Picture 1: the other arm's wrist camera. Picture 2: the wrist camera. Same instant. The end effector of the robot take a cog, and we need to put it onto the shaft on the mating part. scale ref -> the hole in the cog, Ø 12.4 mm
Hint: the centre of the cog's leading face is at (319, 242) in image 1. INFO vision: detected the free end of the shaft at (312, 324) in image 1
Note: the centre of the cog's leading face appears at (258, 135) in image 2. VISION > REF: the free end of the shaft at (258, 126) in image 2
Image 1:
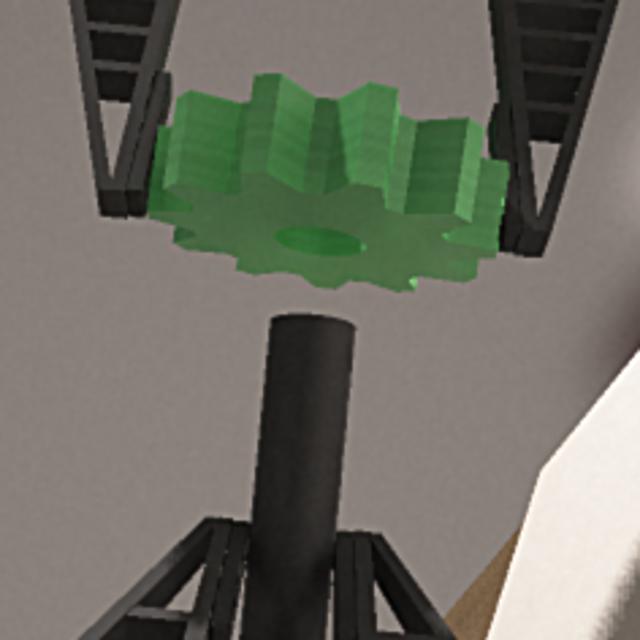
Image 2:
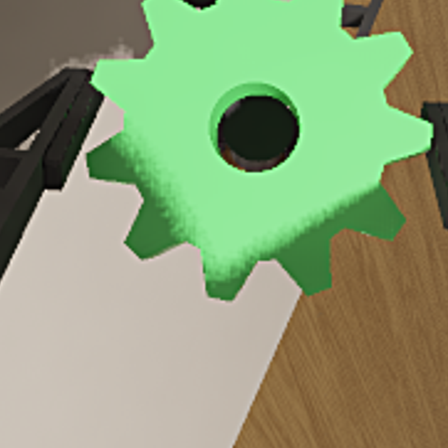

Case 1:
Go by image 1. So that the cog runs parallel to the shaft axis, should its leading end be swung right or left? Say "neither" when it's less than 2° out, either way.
right

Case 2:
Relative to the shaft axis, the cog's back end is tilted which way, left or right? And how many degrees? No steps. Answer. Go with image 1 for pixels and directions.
3.0° right

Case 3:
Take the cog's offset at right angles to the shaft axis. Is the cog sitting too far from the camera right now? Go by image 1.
Yes
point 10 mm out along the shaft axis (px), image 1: (320, 250)
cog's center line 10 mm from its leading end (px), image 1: (330, 169)
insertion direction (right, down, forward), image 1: [-0.10, 1.00, -0.01]
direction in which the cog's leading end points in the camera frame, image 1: [-0.15, 0.99, 0.00]
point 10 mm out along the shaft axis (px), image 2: (258, 120)
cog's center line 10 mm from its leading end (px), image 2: (254, 128)
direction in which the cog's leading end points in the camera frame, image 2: [0.09, 0.13, 0.99]
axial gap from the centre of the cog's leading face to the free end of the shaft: 11.9 mm
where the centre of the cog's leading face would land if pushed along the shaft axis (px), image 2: (257, 141)
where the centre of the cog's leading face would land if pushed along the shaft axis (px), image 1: (310, 328)
